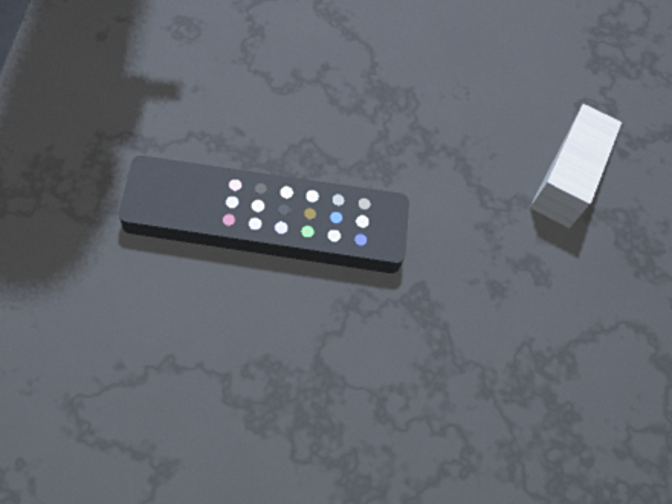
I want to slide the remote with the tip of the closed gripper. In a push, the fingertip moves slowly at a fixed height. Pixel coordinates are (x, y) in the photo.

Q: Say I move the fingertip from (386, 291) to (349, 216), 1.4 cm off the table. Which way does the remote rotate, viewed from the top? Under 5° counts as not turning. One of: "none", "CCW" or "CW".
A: CCW
